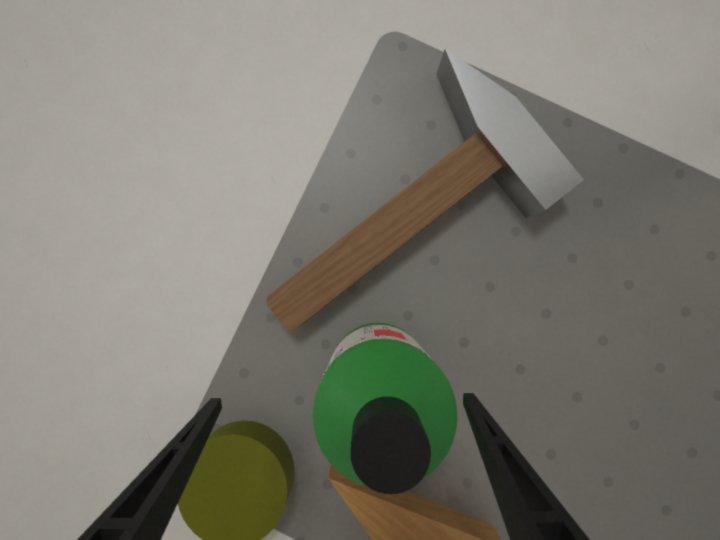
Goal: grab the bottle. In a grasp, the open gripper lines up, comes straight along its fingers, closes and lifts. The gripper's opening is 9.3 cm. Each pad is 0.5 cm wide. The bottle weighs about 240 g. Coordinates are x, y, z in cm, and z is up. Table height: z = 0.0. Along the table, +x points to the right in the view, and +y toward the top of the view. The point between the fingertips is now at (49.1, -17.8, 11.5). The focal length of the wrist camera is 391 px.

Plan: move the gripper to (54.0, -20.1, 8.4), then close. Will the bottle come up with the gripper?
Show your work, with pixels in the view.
Open fingertips: (349, 431) and (551, 428)
Their height above the table: 8.4 cm
Way in: a finger hits the bottle at (348, 457).
Answer: No
